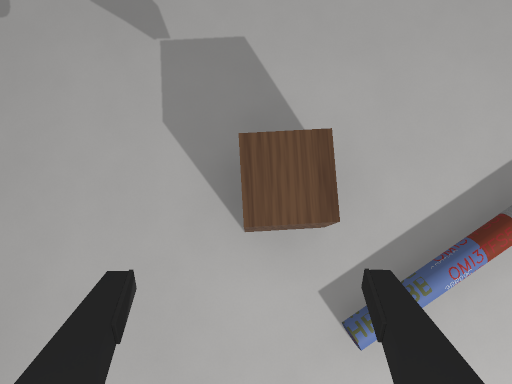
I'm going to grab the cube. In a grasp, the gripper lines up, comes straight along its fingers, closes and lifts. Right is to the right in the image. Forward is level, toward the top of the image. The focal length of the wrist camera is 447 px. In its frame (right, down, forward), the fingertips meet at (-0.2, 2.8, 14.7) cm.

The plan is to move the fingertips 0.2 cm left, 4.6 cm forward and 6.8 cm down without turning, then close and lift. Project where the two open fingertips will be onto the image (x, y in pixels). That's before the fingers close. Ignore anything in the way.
(169, 176) and (321, 176)

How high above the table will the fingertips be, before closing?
1.9 cm

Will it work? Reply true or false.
false
